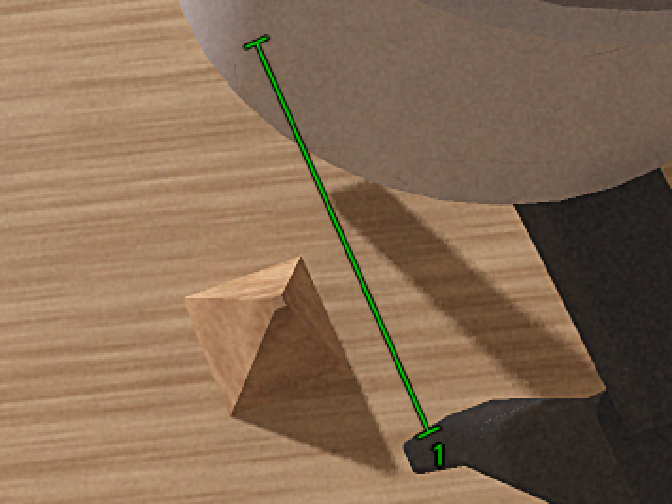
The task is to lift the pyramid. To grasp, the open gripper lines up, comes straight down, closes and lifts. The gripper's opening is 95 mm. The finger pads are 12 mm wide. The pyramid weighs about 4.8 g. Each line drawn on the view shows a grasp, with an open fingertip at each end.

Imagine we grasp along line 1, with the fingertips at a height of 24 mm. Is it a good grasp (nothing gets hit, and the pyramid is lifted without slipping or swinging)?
No.
